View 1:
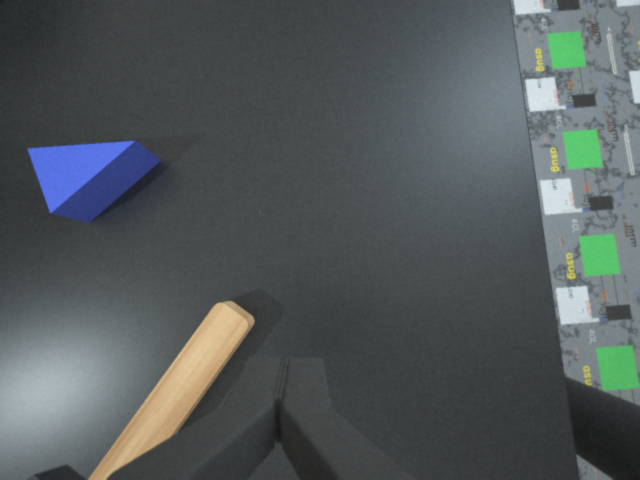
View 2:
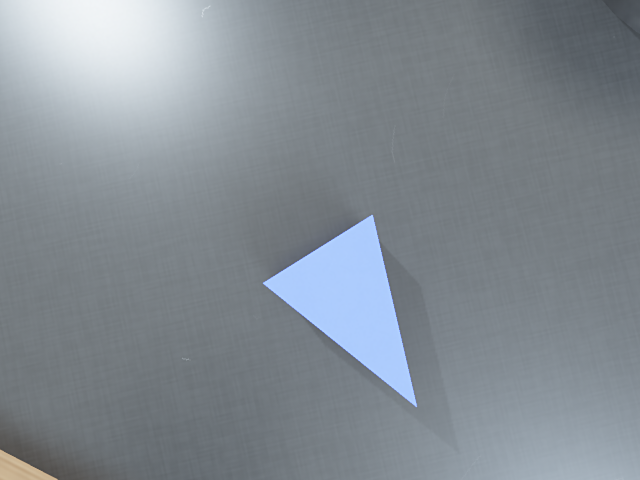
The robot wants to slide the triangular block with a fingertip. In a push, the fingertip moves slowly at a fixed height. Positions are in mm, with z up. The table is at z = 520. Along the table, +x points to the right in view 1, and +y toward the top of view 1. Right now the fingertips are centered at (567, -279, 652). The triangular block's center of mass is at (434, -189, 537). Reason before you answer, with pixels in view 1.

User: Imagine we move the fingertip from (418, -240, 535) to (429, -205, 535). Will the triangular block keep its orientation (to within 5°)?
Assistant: Center of mass: (90, 175)
Path: (59, 258) to (82, 201)
The line of the push goes through the center of mass.
That leaves almost no lever to turn it.
Answer: Yes
